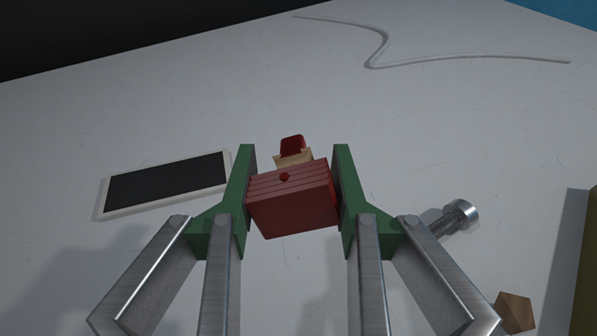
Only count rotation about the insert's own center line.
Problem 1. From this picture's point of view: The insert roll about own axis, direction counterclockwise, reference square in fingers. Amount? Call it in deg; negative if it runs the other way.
17.3
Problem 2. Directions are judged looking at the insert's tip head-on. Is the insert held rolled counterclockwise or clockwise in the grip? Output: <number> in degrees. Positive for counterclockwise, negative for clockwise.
-17.3
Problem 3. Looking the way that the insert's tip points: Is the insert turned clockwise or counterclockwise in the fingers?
counterclockwise
